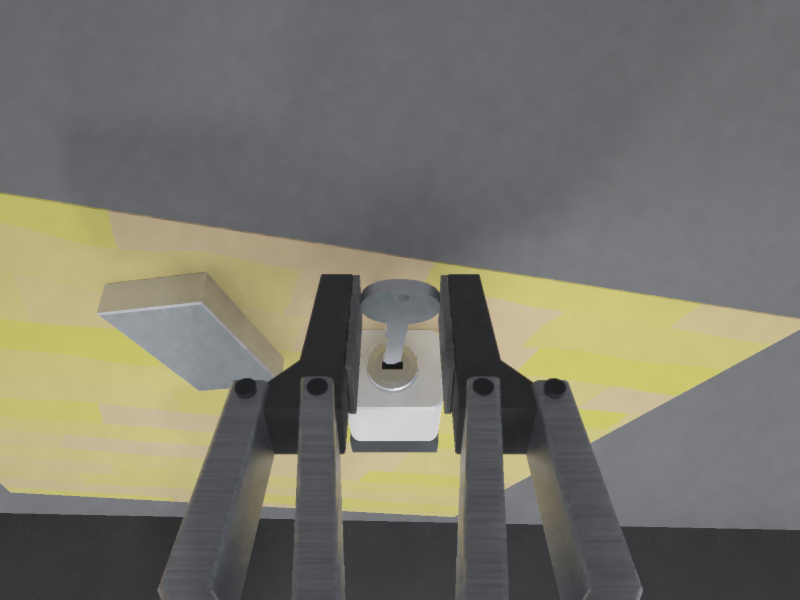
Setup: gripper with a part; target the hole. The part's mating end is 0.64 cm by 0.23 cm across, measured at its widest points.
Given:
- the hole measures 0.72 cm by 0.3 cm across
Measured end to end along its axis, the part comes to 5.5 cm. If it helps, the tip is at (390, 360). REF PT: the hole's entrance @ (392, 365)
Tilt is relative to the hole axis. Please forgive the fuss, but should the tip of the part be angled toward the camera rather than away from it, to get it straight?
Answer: Yes
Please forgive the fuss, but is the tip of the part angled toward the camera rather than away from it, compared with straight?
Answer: No
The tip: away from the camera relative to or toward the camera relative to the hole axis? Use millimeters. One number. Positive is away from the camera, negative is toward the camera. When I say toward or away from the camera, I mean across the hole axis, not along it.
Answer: -2.7
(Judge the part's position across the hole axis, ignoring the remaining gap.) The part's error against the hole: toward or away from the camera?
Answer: Toward
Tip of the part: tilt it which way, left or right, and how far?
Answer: 4° to the right
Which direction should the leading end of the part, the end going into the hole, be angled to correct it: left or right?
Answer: right
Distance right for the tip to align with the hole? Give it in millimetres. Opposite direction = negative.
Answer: 0.7
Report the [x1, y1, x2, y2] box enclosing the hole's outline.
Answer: [381, 361, 402, 369]
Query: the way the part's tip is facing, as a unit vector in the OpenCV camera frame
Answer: [-0.08, 0.43, 0.90]
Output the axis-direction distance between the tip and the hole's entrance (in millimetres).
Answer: 9.9 mm
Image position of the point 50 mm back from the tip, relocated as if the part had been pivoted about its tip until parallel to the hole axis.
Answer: (387, 281)
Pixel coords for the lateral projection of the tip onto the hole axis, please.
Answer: (392, 353)
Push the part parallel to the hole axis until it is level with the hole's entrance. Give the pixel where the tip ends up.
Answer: (390, 372)
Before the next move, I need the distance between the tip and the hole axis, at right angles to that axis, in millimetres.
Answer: 2.7 mm
